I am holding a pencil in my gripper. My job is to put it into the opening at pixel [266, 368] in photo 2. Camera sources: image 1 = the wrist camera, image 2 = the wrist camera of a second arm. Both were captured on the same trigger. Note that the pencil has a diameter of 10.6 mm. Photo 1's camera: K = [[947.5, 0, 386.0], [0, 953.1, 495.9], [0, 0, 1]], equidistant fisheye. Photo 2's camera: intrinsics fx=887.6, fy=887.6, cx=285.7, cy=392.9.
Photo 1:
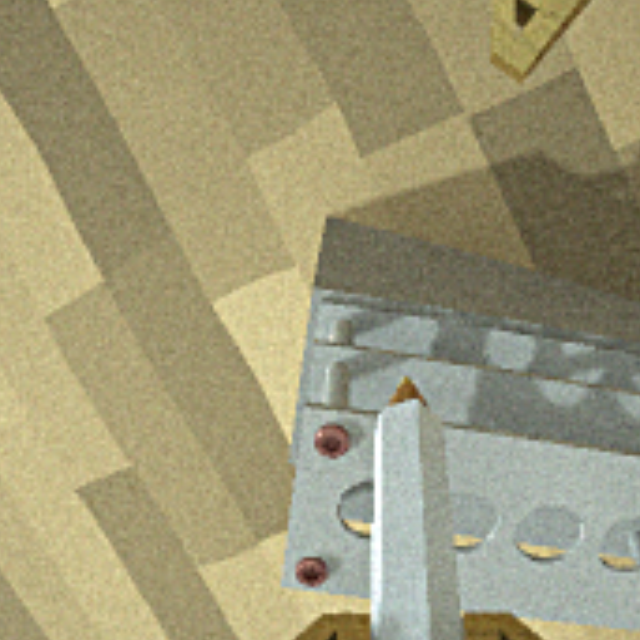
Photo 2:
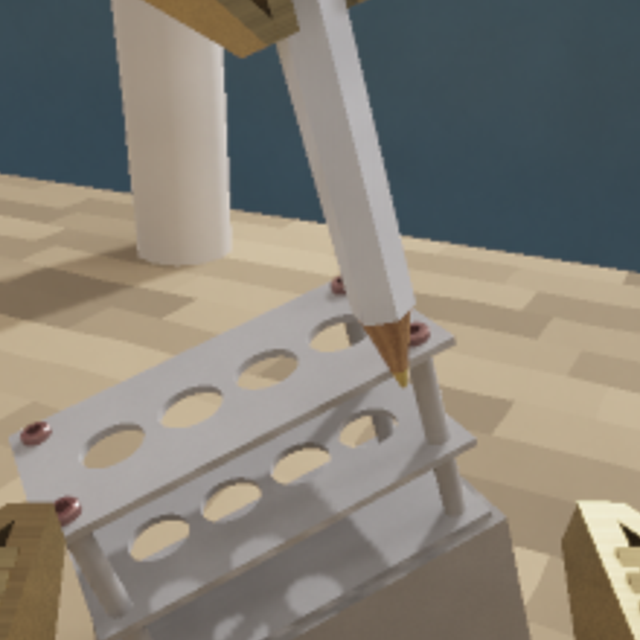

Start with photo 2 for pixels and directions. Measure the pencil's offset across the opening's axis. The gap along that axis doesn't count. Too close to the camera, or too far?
Too close.
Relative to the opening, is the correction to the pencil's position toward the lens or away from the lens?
Away from the lens
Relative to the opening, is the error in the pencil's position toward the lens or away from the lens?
Toward the lens
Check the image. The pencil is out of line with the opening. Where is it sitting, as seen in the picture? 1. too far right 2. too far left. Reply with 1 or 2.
1
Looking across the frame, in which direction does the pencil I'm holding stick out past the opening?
To the right.
